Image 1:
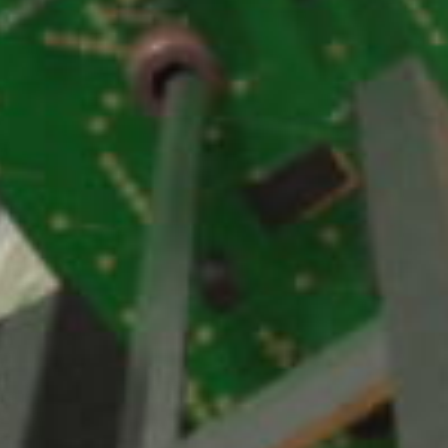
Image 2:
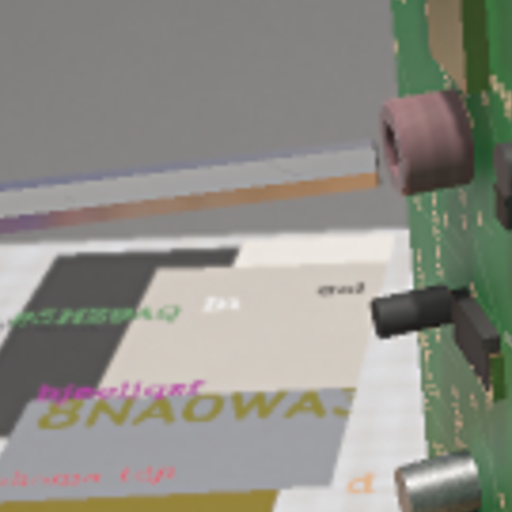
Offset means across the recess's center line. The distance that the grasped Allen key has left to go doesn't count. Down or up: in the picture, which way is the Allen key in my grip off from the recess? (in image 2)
down

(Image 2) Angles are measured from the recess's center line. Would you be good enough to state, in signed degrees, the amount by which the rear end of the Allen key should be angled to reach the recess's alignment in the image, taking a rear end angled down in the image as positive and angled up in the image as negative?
+4°

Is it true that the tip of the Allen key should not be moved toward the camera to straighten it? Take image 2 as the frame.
Yes

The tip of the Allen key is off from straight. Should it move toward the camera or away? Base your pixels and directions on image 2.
away
